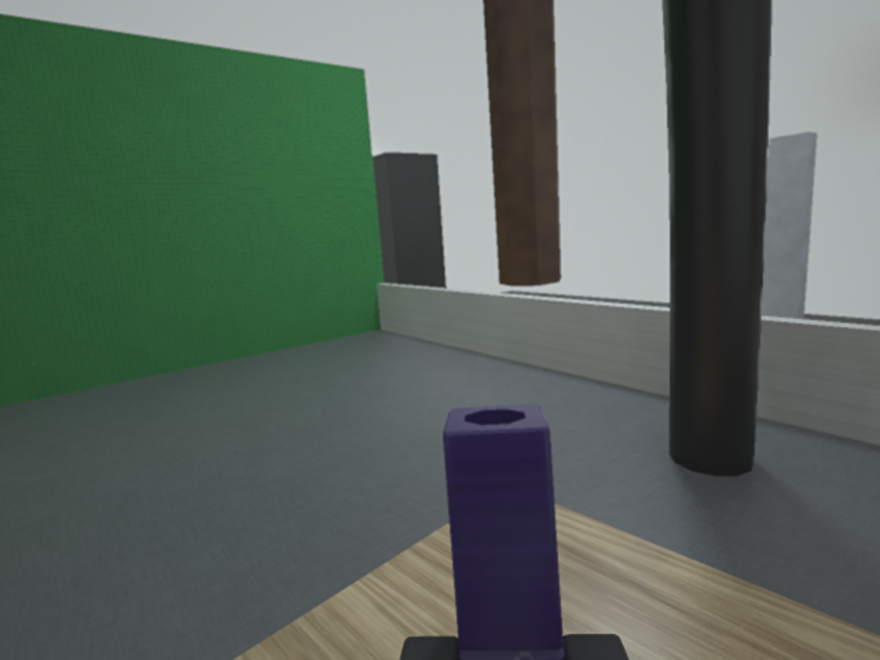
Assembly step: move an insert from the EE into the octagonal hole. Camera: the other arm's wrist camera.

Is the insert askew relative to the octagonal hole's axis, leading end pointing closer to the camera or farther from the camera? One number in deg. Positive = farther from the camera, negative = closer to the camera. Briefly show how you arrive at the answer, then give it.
If it were straight, the insert would be seen about 91° from end-on
It's seen about 81° from end-on
Its rear end leans 91 - 81 = 10° closer to the camera, so its leading end points farther from the camera
Answer: 10

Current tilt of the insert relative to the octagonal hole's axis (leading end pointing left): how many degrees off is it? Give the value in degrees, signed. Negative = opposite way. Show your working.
Leading end at [530, 281]
30 mm back along its center line: [520, 47]
If it were straight, that would be at [516, 62]
The difference has a component of 3.2 px right
At about 7.71 px/mm, that's 3.2 / 7.71 = 0.4 mm
Its rear end leans asin(0.4 / 30) = 1° that way, so its leading end points left
Answer: 1

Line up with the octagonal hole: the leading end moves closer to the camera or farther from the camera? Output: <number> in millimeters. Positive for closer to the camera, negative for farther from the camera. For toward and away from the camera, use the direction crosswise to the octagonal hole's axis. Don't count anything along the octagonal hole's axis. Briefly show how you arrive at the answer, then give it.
Leading end at [530, 281], octagonal hole at [494, 416]
Gap along the axis ≈ 18.9 mm
Pushed straight in, it lands at [538, 413]
Its miss has a component of 1.4 px farther from the camera
Scale that way ≈ 1.74 px/mm
Offset = 1.4 / 1.74 = 0.8 mm
Answer: 0.8

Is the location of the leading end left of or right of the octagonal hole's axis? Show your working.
Leading end at [530, 281], octagonal hole at [494, 416]
Gap along the axis ≈ 18.9 mm
Pushed straight in, it lands at [538, 413]
Its miss has a component of 44.1 px right
Scale that way ≈ 7.04 px/mm
Offset = 44.1 / 7.04 = 6.3 mm
Answer: right
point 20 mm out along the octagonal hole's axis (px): [485, 276]
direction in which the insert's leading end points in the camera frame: [0.08, 0.97, 0.24]
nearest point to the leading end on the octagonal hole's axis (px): [485, 284]
